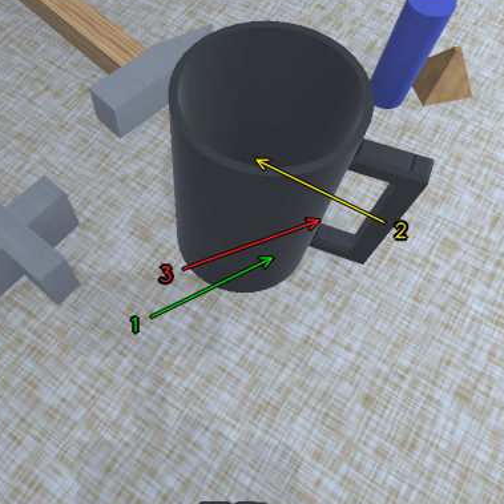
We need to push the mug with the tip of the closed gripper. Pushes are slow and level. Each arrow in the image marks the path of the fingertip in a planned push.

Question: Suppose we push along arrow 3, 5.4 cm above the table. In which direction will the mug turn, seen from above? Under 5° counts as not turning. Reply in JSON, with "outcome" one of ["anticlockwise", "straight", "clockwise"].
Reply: {"outcome": "anticlockwise"}
